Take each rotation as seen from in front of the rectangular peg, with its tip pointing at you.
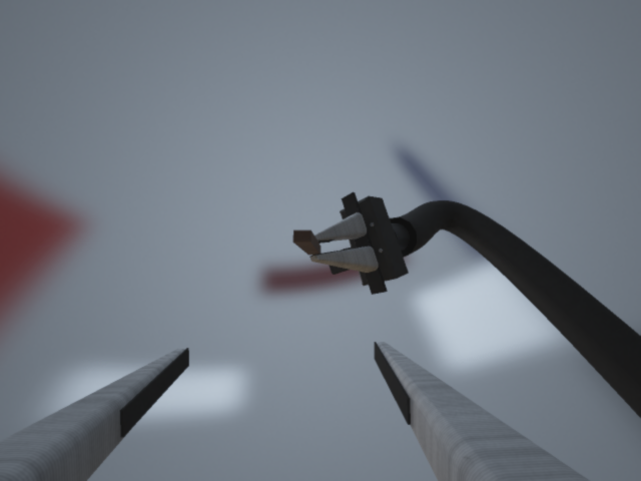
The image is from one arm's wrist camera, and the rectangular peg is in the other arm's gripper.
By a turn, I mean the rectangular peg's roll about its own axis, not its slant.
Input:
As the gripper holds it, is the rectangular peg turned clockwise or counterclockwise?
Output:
clockwise
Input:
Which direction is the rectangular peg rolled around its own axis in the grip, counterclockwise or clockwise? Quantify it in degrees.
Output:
clockwise, 17°
